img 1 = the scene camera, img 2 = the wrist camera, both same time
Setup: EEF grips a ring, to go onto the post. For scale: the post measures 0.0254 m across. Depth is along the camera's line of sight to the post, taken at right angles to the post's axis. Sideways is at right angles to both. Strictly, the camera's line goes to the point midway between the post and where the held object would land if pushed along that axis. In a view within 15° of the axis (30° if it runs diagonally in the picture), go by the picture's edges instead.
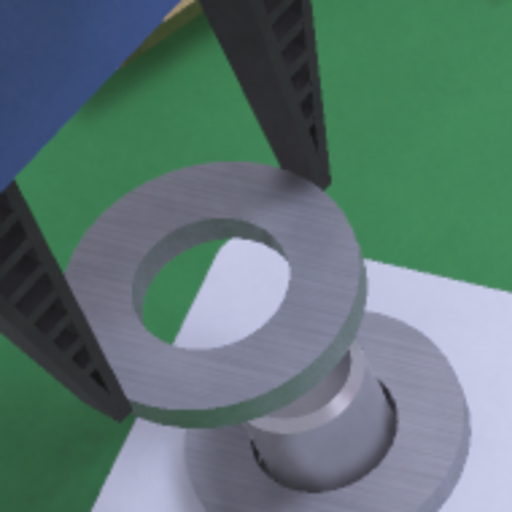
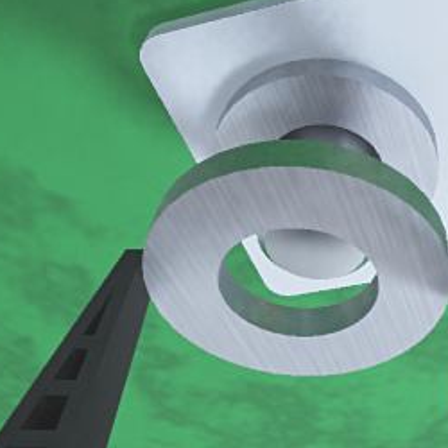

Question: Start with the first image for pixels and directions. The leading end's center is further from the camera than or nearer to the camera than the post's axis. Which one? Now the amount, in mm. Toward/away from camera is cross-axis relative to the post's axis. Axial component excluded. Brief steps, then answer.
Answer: The first image: leading end at [220, 303], post at [293, 368]
The second image: leading end at [302, 257], post at [315, 244]
Let g be the gap along the axis, d the offset away from the first image's camera, and s the offset to the right in the first image
s ≈ -5.9 mm
In the first image it looks 16.2 mm out along the axis: 0.55 g + 0.84 d + 0.01 s = 16.2
In the second image it looks 2.6 mm out along the axis: 0.71 g - 0.66 d + 0.24 s = 2.6
Solving: g = 14.7 mm, d = 9.7 mm
Answer: 9.7 mm further
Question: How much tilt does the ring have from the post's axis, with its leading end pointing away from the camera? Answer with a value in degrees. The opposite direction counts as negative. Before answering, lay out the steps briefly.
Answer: Leading end at [220, 303]
10 mm back along its center line: [206, 273]
If it were straight, that would be at [205, 274]
The difference has a component of 0.5 px further from the camera
At about 4.62 px/mm, that's 0.5 / 4.62 = 0.1 mm
Its tail end leans asin(0.1 / 10) = 1° that way, so its leading end points nearer to the camera
Answer: -1
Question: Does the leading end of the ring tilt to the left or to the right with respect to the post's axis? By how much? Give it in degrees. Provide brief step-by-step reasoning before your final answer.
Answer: Leading end at [220, 303]
10 mm back along its center line: [206, 273]
If it were straight, that would be at [205, 274]
The difference has a component of 1.3 px to the right
At about 5.8 px/mm, that's 1.3 / 5.8 = 0.2 mm
Its tail end leans asin(0.2 / 10) = 1° that way, so its leading end points to the left
Answer: 1° left
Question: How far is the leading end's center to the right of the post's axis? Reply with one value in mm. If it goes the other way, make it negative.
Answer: -5.9
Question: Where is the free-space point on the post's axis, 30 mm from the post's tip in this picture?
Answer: [249, 285]
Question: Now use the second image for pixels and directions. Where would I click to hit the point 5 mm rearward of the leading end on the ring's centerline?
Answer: [299, 278]
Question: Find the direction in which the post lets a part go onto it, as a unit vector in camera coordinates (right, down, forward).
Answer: [0.02, -0.67, 0.74]
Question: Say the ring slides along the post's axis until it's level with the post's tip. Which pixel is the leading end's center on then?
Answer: [309, 203]
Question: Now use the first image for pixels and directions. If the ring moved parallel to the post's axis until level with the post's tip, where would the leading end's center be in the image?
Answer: [242, 343]
